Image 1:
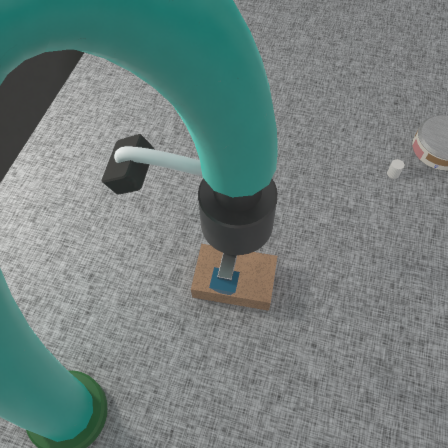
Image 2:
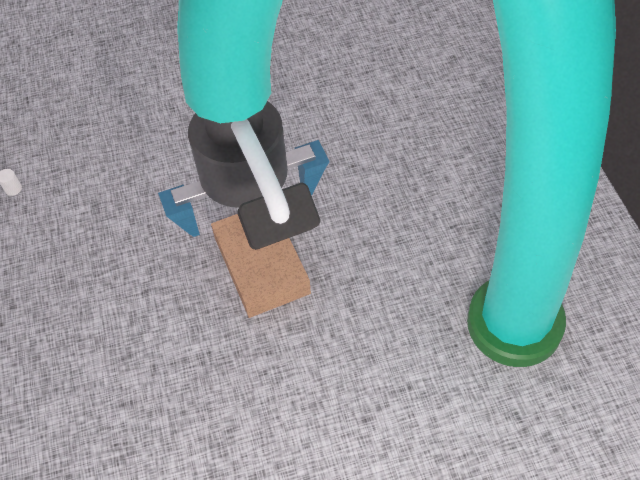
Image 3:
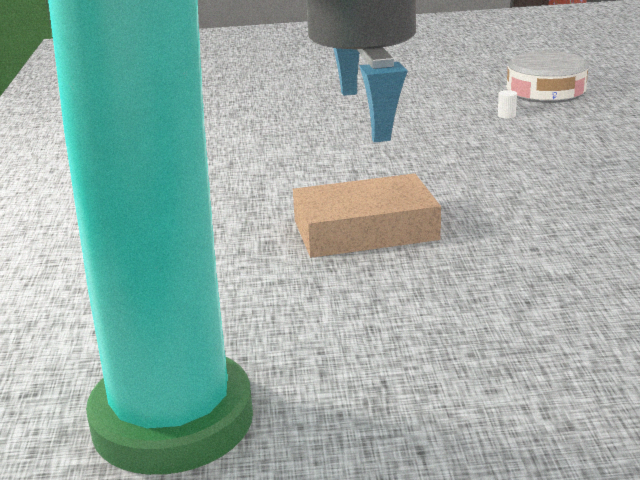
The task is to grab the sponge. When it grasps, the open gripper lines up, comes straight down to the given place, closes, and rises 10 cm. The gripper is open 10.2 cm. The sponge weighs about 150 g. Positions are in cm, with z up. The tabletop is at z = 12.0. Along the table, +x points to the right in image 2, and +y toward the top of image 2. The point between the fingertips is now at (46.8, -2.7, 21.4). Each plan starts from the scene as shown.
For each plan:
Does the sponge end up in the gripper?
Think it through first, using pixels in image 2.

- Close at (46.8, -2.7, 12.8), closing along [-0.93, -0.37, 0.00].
Open fingertips: (212, 277) and (307, 244)
Their height above the table: 0.8 cm
Way in: clear.
The fingers overlap it by 2.0 cm from their tips.
Width at the pads: 6.5 cm
Once gripped, the pads press on it head-on.
Weight: about 150 g
Center of mass: (260, 258), 0.1 cm horizontally from the middle of where it's gripped
The pads can hold that.
Answer: Yes.

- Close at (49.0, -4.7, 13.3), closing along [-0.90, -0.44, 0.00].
Open fingertips: (233, 295) and (327, 254)
Their height above the table: 1.3 cm
Way in: clear.
The fingers overlap it by 1.5 cm from their tips.
Width at the pads: 6.5 cm
Once gripped, the pads press on it head-on.
Weight: about 150 g
Center of mass: (260, 258), 2.6 cm horizontally from the middle of where it's gripped
The pads can hold that.
Answer: Yes.

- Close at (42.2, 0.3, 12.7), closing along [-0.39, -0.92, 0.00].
Open fingertips: (195, 276) and (239, 198)
Their height above the table: 0.7 cm
Way in: clear.
The fingers overlap it by 2.1 cm from their tips.
They meet a corner or a slope.
That's too steep for friction to hold.
Answer: No.

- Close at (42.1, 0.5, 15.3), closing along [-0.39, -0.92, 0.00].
Open fingertips: (189, 261) and (234, 182)
Their height above the table: 3.3 cm
Way in: clear.
Between the pads: nothing. They close 0.5 cm short of it.
Answer: No.

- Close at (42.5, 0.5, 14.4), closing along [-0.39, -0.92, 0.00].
Open fingertips: (194, 266) and (239, 187)
Their height above the table: 2.4 cm
Way in: clear.
The fingers overlap it by 0.5 cm from their tips.
They meet a corner or a slope.
That's too steep for friction to hold.
Answer: No.

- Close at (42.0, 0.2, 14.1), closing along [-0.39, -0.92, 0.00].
Open fingertips: (190, 270) and (235, 192)
Their height above the table: 2.1 cm
Way in: clear.
The fingers overlap it by 0.7 cm from their tips.
They only catch its edge, so the first finger pushes it aside.
Answer: No.
